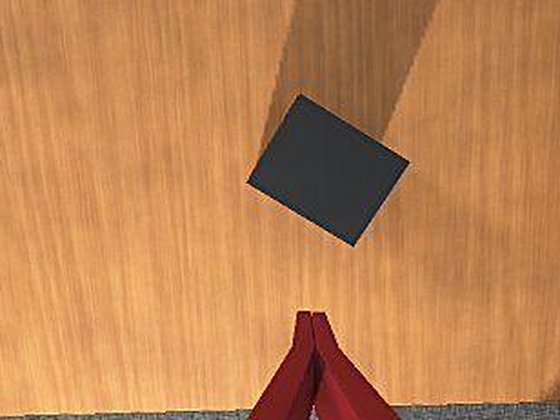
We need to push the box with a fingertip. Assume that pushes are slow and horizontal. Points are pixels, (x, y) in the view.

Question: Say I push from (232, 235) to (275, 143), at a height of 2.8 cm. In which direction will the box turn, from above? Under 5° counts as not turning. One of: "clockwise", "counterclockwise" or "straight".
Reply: clockwise
